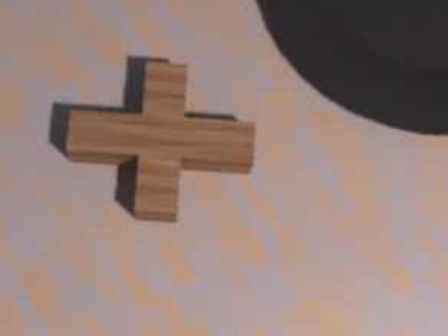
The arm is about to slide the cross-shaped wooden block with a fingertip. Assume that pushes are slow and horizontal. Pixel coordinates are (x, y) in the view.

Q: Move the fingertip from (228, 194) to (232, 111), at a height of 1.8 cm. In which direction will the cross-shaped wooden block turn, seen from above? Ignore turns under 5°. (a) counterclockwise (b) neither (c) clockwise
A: a

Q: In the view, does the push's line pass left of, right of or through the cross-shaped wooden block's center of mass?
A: Right of it

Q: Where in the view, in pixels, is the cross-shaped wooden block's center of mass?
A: (161, 142)

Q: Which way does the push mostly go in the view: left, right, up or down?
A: up
